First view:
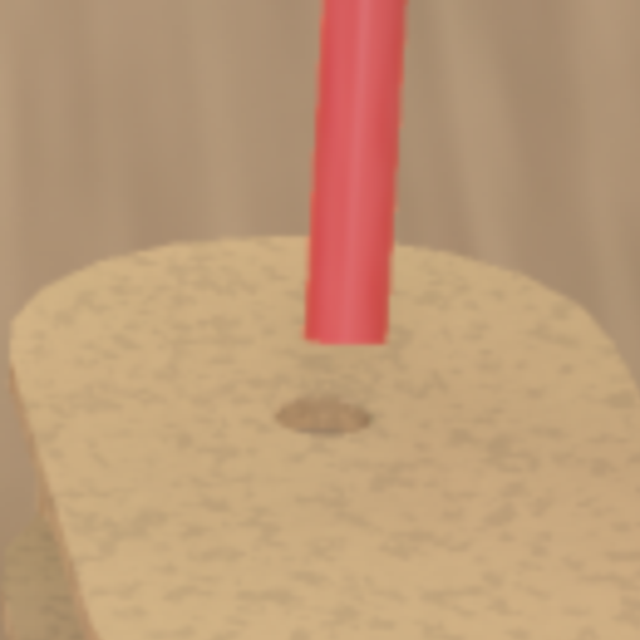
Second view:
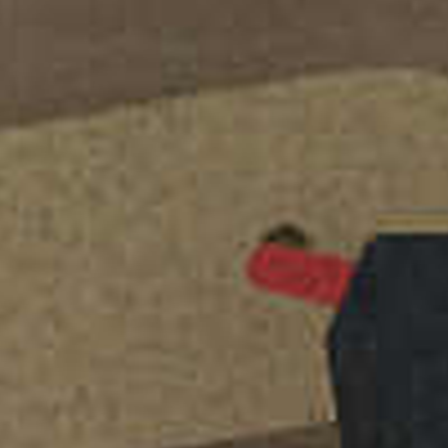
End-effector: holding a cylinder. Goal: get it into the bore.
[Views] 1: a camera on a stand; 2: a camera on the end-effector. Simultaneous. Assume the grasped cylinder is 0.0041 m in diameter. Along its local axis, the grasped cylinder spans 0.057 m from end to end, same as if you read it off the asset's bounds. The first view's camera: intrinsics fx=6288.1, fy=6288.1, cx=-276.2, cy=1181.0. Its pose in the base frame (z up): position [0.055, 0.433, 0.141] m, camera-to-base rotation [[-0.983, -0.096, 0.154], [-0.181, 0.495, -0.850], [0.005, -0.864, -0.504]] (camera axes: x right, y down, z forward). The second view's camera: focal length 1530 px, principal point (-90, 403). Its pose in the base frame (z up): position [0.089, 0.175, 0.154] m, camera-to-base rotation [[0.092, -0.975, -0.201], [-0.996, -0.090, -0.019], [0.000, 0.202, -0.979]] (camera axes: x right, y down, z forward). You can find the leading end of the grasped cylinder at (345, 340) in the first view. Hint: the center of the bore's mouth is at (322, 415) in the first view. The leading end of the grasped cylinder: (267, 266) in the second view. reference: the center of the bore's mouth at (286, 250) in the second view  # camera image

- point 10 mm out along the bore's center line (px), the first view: (333, 228)
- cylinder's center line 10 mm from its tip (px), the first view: (357, 136)
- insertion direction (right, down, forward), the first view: [-0.01, 0.86, 0.50]
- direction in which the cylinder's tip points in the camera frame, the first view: [-0.03, 0.97, 0.24]
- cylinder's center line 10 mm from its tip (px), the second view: (329, 280)
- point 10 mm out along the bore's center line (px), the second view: (315, 262)
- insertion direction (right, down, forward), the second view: [0.00, -0.20, 0.98]
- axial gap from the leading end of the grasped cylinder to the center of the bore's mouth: 5.2 mm
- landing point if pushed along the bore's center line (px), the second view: (254, 259)
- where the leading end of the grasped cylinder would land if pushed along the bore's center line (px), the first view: (339, 438)

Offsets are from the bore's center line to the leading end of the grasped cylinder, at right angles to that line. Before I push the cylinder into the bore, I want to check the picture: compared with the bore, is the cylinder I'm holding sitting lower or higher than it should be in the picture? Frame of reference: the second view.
lower

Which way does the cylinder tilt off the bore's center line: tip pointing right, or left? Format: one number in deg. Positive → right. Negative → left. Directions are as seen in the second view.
-17

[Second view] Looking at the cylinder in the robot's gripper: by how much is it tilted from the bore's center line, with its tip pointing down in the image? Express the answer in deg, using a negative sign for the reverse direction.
0

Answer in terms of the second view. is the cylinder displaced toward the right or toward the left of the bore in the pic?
toward the left

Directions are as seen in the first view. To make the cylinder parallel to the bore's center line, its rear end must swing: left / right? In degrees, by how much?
0°
